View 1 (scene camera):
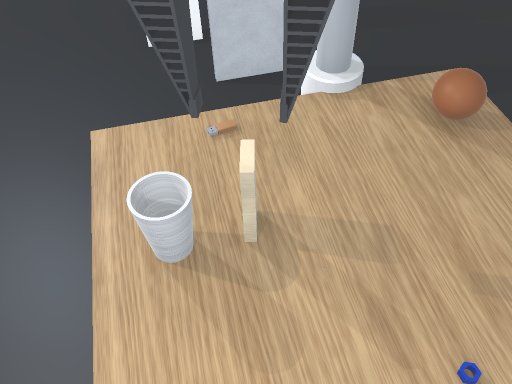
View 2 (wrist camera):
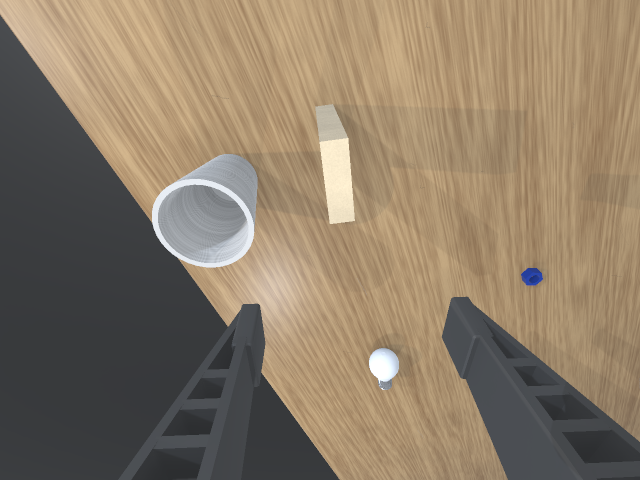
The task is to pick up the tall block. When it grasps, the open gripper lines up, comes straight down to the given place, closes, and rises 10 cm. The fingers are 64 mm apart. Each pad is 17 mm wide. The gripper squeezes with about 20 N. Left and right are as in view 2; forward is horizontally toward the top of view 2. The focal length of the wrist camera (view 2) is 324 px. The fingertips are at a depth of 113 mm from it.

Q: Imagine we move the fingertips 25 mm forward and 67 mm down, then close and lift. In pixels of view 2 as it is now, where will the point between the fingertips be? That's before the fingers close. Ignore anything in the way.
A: (340, 185)

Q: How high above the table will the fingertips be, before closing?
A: 114 mm

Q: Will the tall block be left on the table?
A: Yes.

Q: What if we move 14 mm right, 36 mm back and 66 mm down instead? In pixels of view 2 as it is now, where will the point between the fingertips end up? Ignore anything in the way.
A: (361, 284)

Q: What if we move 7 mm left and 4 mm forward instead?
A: (334, 312)

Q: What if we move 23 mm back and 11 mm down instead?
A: (348, 343)
